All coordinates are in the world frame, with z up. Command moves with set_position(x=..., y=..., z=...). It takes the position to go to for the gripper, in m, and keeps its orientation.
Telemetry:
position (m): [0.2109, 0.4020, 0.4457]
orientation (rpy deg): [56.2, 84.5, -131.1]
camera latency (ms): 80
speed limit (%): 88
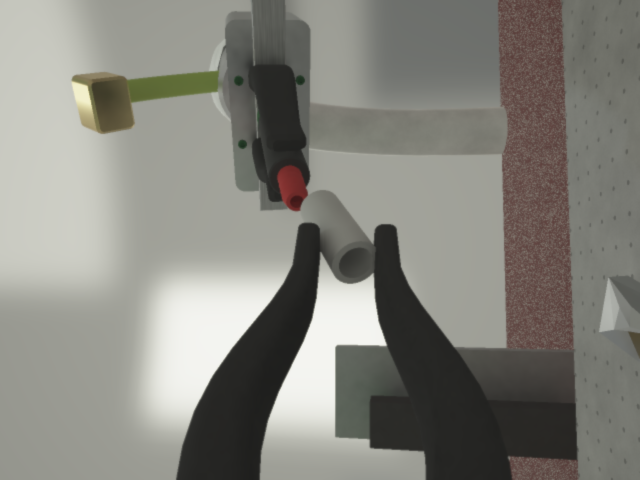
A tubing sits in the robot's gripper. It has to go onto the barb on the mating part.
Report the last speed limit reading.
88%
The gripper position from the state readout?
[0.2109, 0.4020, 0.4457]
